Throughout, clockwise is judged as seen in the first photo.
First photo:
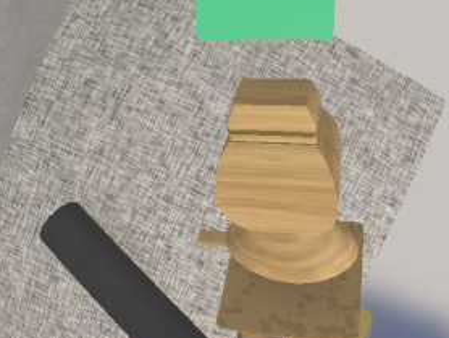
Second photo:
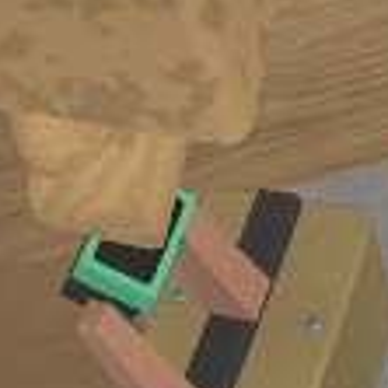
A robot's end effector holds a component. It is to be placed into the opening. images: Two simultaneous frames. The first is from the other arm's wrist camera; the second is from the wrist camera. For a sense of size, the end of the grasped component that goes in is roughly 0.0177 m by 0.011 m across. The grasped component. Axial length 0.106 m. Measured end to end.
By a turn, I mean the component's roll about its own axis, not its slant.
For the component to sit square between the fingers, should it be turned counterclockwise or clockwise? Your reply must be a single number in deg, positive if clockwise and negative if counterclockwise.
+16
